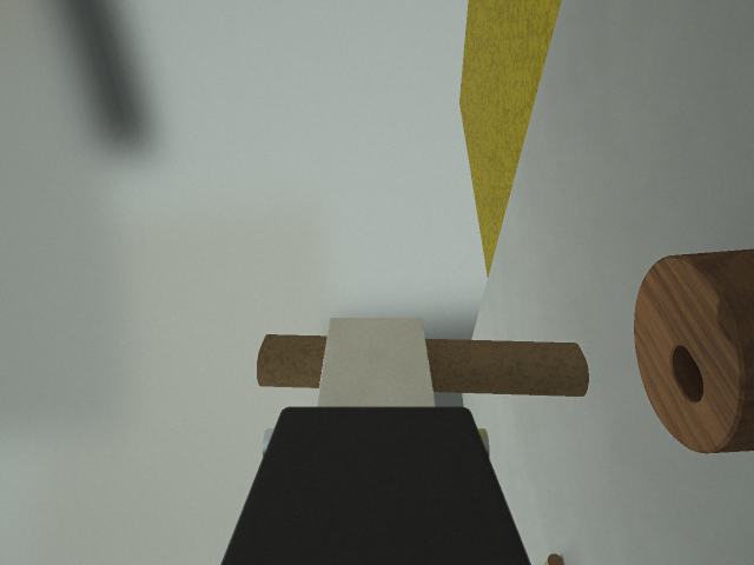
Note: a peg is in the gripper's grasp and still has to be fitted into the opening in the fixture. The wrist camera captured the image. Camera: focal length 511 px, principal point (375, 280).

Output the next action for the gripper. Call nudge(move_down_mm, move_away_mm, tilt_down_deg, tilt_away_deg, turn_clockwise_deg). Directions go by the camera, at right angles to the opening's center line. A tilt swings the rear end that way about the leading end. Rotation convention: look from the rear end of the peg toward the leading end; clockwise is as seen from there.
nudge(2.6, 3.9, 6, 2, 13)
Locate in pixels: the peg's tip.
(578, 369)
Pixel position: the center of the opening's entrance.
(685, 373)
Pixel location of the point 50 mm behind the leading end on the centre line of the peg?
(361, 362)
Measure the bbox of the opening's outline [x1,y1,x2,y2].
[670, 345, 702, 402]
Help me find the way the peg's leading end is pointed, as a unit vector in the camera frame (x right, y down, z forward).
[1.00, 0.02, -0.05]
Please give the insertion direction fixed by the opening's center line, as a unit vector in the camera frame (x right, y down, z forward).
[1.00, -0.08, -0.05]
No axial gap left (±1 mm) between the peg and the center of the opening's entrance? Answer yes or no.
No
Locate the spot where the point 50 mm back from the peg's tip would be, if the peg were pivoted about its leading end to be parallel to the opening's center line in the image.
(362, 384)
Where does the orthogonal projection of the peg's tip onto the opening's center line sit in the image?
(574, 380)
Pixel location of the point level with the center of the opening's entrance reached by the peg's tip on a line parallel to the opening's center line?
(692, 361)
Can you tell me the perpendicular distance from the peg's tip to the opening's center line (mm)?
4.7 mm
